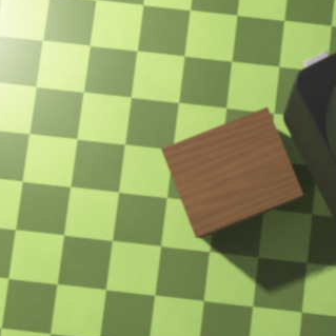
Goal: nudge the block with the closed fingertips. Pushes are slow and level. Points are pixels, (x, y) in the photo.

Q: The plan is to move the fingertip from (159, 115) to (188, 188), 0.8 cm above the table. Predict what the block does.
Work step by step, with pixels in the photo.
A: In the photo, it goes mostly down.
The center of mass is at (232, 175).
The push's line passes left of the center of mass.
Pushing down, left of the center of mass, turns it counterclockwise.
Answer: It slides, and turns counterclockwise by about 35° (seen from above).
